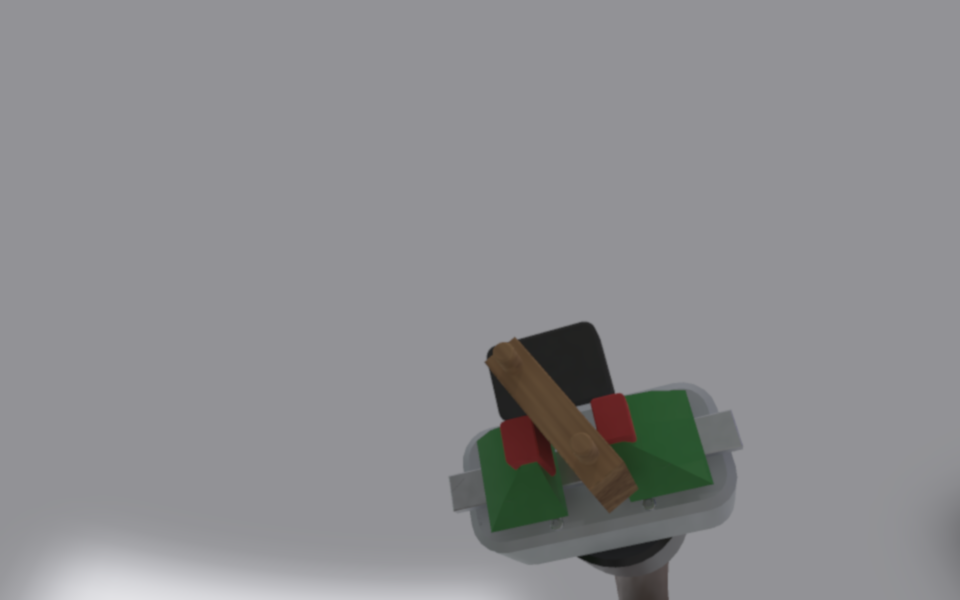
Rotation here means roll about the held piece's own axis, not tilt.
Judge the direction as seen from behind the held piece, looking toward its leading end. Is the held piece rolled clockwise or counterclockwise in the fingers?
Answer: clockwise
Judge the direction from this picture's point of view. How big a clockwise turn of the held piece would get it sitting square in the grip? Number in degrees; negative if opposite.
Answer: 27
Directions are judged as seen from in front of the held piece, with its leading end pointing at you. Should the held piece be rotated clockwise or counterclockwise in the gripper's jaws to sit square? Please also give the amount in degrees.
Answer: clockwise, 27°
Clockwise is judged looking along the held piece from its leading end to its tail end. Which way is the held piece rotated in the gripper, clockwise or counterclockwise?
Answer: counterclockwise
